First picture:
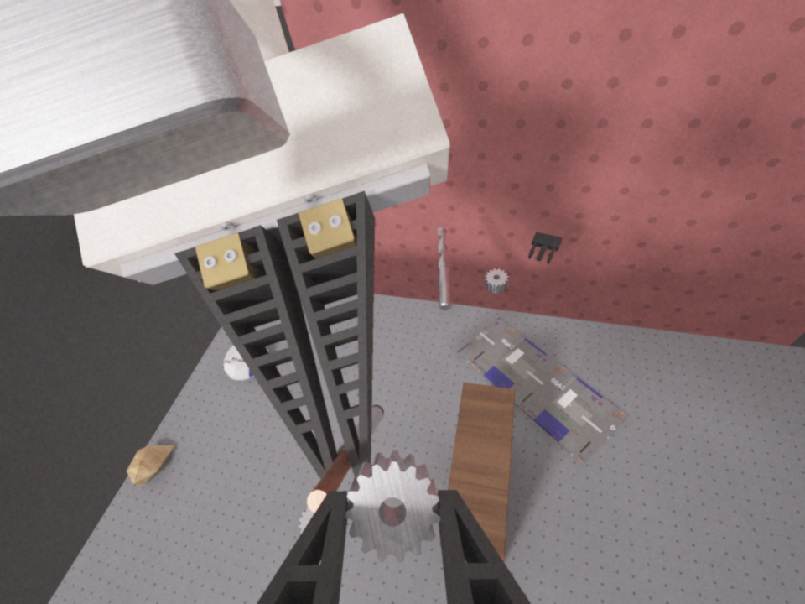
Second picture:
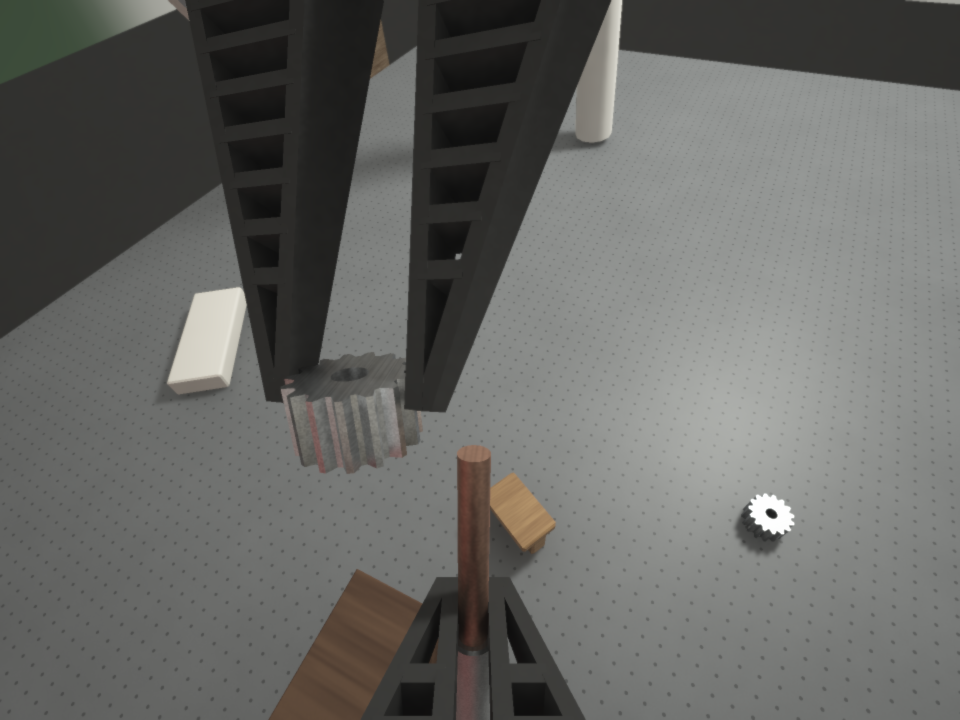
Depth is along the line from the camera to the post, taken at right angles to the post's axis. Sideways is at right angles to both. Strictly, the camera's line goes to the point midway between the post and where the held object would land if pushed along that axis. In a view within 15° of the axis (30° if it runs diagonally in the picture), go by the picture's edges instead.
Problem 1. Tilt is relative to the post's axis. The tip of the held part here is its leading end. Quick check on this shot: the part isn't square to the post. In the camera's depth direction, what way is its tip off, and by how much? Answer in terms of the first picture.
Away from the camera, 4°
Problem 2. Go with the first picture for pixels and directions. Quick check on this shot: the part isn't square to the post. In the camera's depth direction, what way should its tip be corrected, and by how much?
Toward the camera, 4°
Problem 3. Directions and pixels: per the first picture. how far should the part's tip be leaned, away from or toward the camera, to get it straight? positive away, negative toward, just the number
-4°
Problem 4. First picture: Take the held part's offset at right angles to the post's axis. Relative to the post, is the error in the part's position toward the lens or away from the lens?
Toward the lens
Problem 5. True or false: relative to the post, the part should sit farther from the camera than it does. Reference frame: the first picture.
True
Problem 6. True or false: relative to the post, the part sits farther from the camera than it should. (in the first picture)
False
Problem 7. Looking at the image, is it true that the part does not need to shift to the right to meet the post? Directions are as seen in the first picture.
Yes
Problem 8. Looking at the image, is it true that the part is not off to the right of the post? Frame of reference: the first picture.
No
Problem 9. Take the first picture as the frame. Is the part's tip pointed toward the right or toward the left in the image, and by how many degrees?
Toward the left, 2°
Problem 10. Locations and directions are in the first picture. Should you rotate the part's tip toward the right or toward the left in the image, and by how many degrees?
Toward the right, 2°
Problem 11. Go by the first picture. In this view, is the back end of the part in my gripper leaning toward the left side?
No
